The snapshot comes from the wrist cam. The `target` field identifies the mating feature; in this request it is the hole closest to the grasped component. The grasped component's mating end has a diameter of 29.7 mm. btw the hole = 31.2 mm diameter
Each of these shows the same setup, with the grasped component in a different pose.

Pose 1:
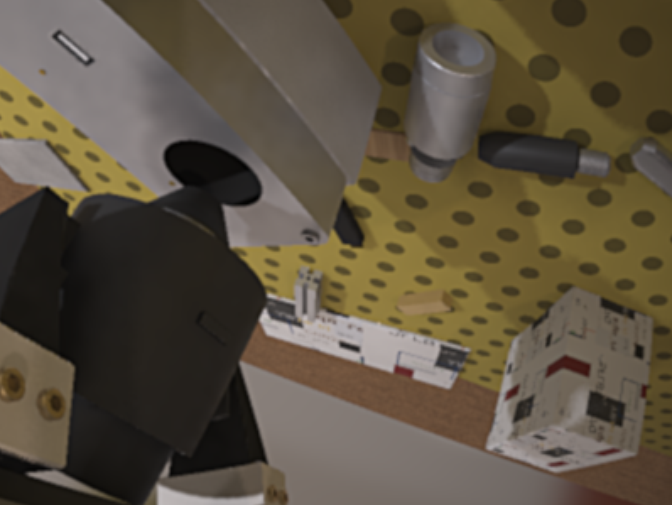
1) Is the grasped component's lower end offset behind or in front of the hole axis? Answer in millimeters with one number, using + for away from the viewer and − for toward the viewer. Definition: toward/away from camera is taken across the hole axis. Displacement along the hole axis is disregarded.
2.6
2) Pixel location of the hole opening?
[211, 175]

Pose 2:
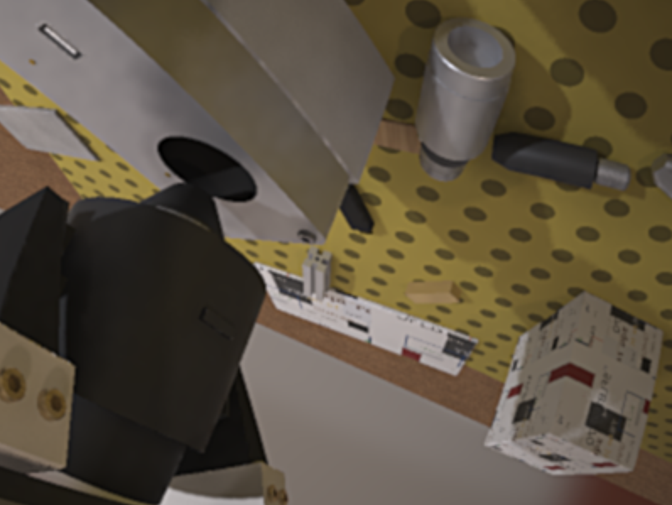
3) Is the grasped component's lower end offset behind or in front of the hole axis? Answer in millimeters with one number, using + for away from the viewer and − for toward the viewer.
6.5
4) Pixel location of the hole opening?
[206, 171]

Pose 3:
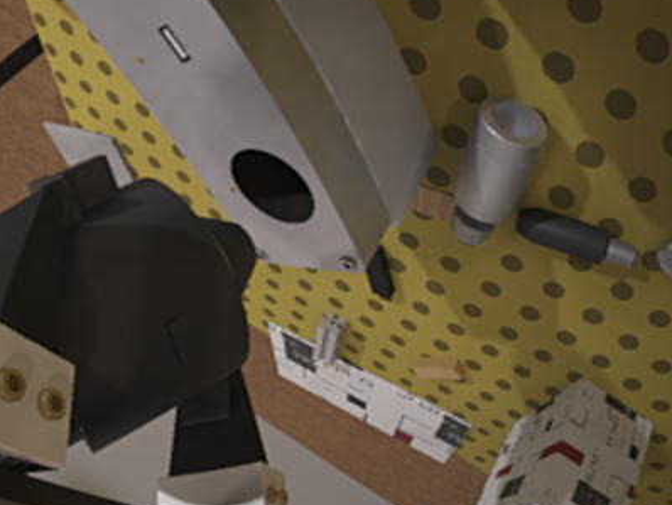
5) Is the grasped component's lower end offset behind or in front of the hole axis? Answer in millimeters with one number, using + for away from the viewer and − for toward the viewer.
-3.6
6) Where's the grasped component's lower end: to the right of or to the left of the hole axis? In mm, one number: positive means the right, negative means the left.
3.4
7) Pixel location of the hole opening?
[271, 187]

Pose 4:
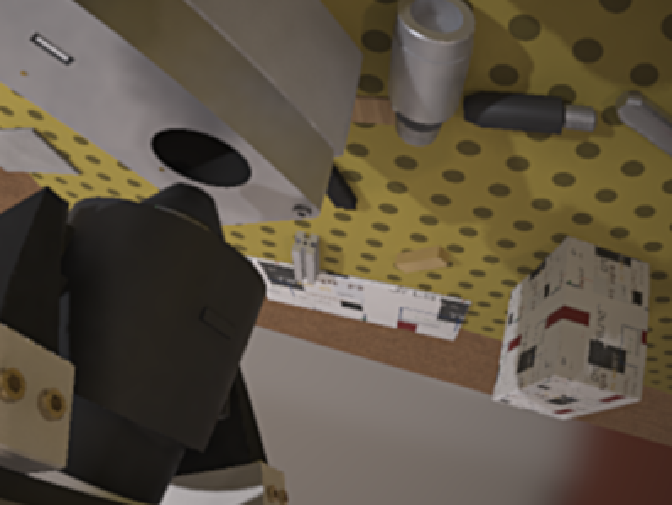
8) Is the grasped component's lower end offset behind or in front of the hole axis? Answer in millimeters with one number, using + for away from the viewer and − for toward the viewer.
1.5
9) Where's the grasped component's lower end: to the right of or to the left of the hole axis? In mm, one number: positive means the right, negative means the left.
1.7
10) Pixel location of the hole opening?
[200, 160]

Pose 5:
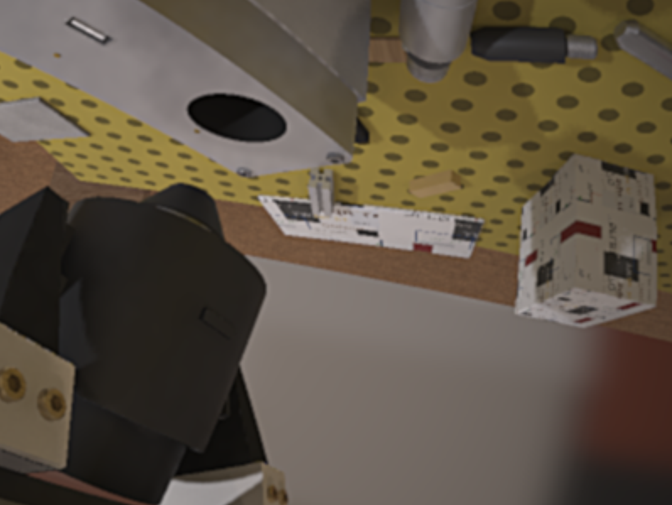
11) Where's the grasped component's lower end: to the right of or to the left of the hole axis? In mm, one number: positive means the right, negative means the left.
-7.9
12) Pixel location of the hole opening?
[236, 119]

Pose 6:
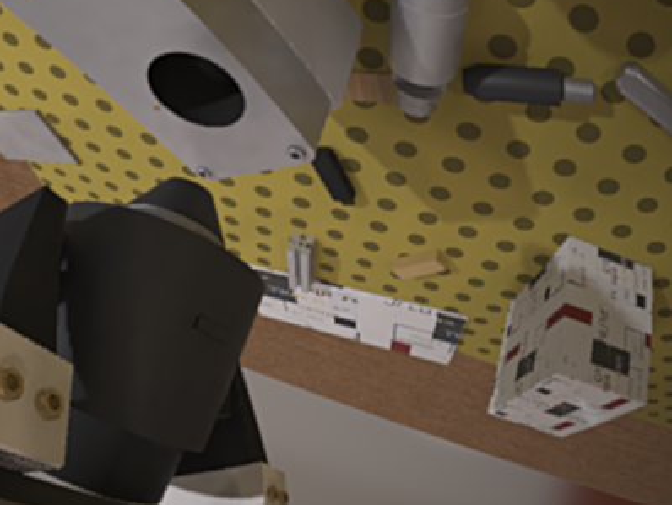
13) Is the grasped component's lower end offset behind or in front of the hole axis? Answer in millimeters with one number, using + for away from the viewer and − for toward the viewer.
7.6
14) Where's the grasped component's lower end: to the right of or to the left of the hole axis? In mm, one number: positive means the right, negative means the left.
11.4
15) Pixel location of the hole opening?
[195, 91]

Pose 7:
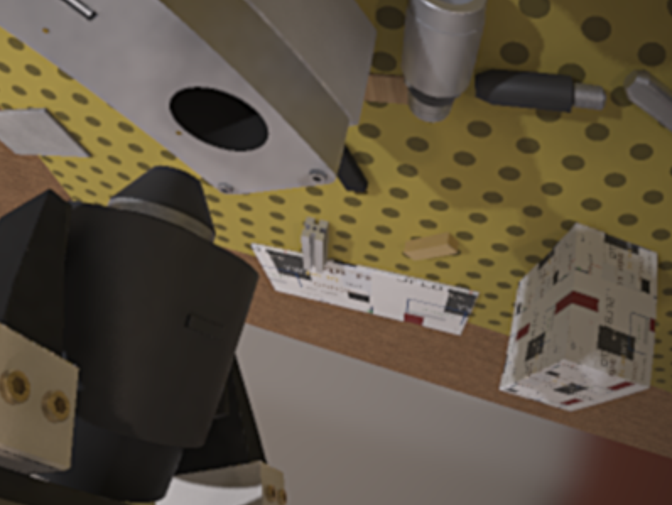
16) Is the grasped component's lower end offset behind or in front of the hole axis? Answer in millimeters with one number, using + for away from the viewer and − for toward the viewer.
-2.8
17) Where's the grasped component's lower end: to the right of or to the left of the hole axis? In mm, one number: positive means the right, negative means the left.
-4.8
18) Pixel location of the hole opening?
[218, 121]

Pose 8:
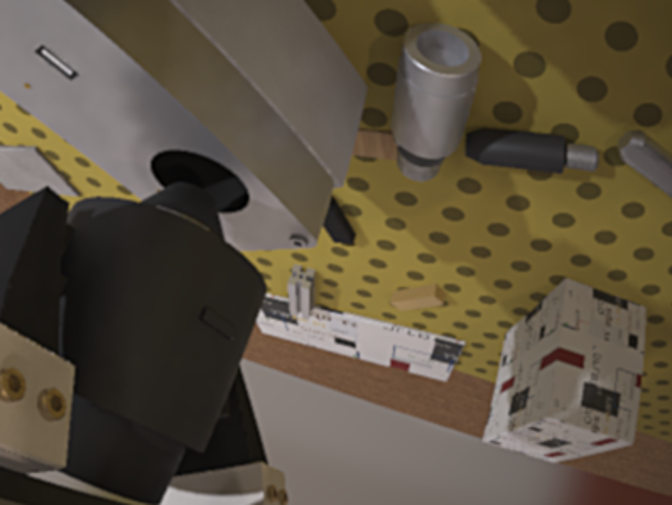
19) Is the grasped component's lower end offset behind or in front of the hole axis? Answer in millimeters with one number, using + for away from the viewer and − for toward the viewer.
0.0
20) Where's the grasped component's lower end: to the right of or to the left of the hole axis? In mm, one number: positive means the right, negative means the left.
0.0
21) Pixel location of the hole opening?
[199, 183]
